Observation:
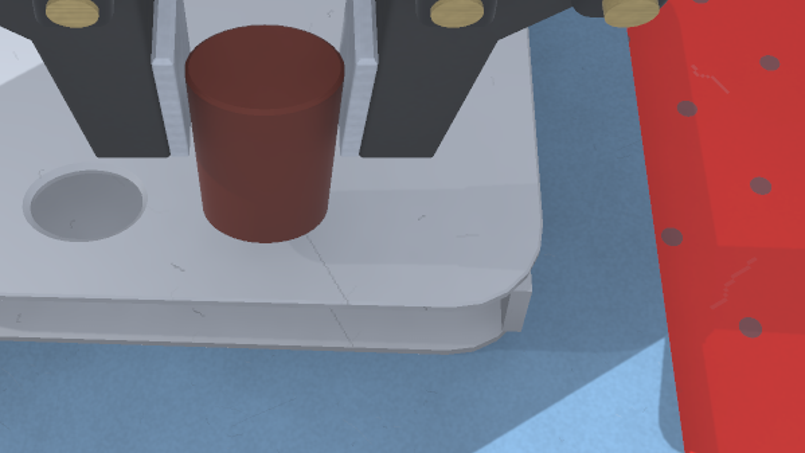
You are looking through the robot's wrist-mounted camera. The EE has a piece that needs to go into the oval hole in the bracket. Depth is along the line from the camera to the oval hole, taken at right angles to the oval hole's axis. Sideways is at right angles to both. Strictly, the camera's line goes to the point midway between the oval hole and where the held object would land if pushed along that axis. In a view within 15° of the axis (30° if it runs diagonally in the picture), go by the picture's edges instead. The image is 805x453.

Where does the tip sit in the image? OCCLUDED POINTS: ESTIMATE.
[265, 205]
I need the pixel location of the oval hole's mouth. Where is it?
[84, 201]
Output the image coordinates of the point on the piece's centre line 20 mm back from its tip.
[264, 141]
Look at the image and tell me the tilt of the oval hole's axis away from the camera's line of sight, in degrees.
33
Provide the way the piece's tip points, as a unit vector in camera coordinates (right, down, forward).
[0.00, 0.47, 0.88]
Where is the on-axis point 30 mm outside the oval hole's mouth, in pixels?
[25, 97]
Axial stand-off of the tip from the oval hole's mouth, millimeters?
7.8 mm
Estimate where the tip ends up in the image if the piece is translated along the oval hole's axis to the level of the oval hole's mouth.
[271, 229]
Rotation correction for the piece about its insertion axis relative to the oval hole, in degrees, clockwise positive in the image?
+4
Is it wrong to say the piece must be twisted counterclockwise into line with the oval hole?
Yes
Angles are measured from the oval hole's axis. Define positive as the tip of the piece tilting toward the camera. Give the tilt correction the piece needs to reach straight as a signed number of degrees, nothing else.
5
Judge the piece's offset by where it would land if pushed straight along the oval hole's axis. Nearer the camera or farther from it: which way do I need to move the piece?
Farther from it.
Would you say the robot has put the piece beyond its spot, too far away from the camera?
No
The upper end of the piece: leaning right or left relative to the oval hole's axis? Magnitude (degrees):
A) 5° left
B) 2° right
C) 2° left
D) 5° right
D
